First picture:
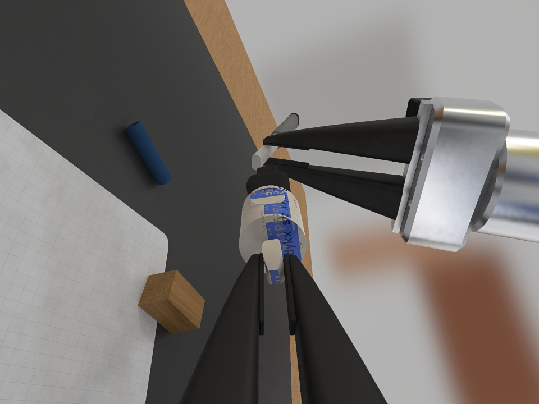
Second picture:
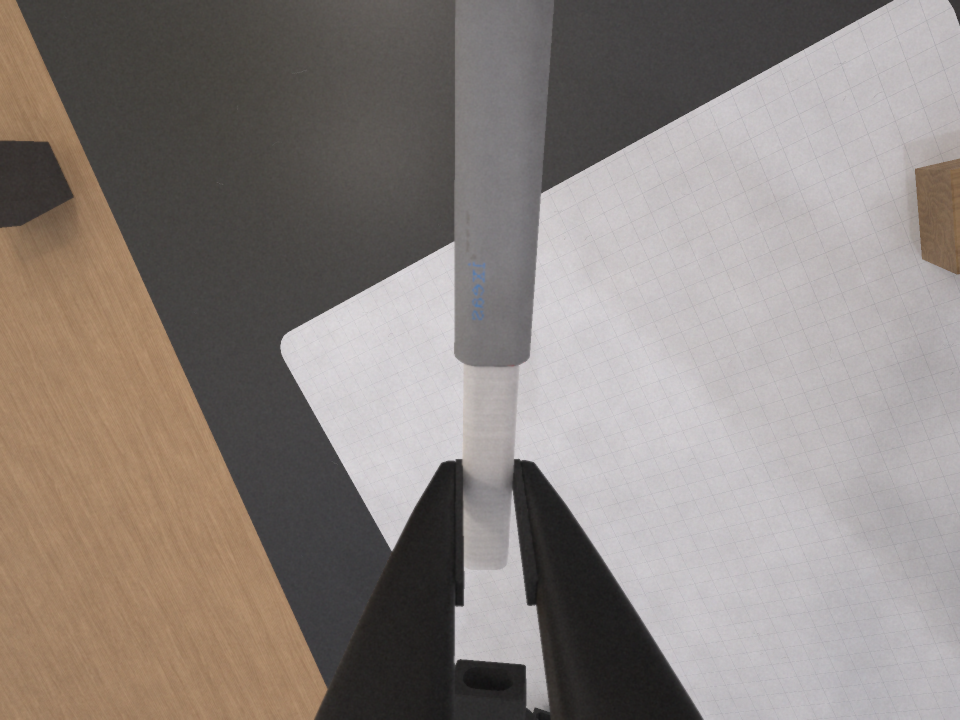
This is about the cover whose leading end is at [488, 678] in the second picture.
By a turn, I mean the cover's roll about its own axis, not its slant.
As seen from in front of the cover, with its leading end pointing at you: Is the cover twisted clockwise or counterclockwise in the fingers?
Clockwise
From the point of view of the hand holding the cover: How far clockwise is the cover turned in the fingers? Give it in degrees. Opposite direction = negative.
-10
